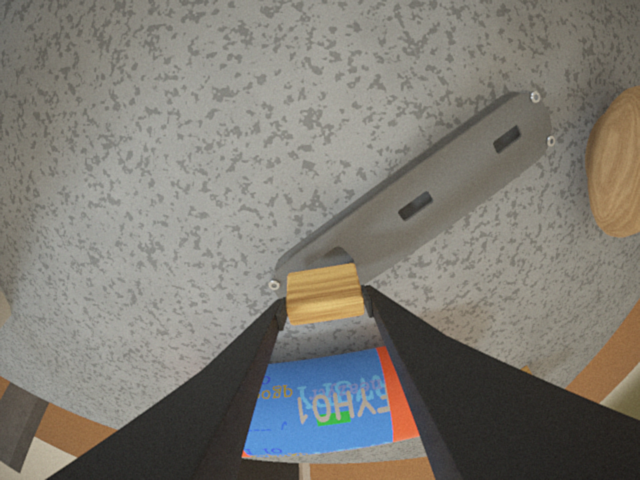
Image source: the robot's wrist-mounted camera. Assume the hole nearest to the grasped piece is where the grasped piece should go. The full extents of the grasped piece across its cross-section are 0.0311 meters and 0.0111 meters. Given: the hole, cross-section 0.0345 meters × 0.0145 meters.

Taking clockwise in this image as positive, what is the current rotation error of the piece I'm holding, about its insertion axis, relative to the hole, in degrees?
+30°
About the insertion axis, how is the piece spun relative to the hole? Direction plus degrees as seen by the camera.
CW 30°
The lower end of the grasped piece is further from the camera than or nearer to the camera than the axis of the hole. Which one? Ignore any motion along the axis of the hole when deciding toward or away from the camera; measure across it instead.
Nearer
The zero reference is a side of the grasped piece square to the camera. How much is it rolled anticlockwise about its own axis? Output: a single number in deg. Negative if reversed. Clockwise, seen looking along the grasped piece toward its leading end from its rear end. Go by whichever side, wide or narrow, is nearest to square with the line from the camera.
+4
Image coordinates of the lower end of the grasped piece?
[322, 277]
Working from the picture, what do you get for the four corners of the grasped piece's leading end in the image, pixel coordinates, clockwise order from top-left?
[287, 273], [354, 262], [356, 281], [292, 291]
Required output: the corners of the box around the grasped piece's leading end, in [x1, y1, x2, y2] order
[287, 262, 356, 291]
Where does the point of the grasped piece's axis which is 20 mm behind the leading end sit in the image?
[325, 307]
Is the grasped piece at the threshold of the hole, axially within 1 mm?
No
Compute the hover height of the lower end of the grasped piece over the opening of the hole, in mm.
8.1 mm
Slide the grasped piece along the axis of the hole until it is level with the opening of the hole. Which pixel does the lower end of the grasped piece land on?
[321, 267]
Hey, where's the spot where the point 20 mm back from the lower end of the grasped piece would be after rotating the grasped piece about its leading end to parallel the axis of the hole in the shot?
[325, 307]
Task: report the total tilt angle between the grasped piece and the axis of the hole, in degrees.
0 degrees
